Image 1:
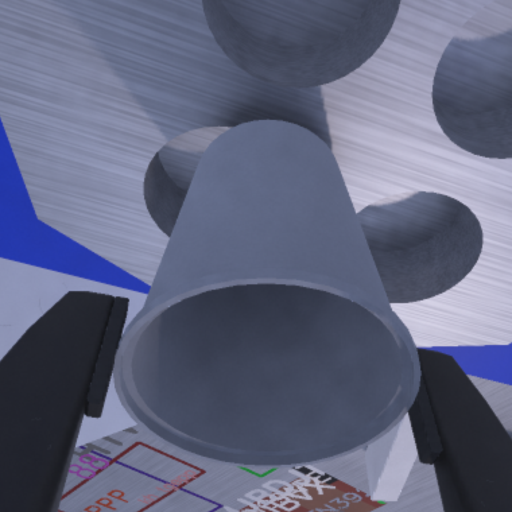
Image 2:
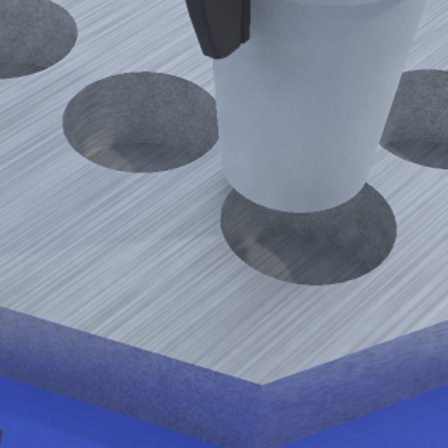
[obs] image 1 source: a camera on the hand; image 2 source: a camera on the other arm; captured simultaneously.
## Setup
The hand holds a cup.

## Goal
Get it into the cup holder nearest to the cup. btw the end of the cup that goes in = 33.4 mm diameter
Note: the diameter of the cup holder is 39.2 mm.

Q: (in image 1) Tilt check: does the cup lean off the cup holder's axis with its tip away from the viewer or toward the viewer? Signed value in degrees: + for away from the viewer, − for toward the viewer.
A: 0.0
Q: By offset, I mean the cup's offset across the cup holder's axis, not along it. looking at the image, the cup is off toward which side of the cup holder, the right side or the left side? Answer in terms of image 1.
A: the right side
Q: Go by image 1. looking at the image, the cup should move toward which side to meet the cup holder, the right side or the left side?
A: the left side
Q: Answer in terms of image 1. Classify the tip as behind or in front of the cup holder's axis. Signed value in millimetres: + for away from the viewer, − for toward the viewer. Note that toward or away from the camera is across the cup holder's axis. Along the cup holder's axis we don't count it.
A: -8
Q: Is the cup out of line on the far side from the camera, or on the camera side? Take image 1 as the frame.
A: On the camera side, 8 mm.
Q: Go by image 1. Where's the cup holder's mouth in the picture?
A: [223, 197]
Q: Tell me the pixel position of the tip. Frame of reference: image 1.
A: [268, 184]
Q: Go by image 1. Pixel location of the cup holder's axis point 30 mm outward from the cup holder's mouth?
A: [214, 280]
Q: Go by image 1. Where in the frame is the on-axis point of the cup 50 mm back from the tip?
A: [267, 352]
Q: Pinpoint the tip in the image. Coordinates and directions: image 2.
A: [294, 162]
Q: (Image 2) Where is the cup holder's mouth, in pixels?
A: [308, 221]
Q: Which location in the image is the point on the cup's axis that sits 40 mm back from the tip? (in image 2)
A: [313, 6]
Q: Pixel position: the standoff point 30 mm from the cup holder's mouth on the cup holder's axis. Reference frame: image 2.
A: [323, 112]
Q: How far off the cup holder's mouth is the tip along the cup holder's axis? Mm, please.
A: 6 mm
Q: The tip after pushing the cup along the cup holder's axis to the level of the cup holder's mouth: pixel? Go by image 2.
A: [292, 181]
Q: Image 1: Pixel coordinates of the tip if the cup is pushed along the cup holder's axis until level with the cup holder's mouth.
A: [268, 171]
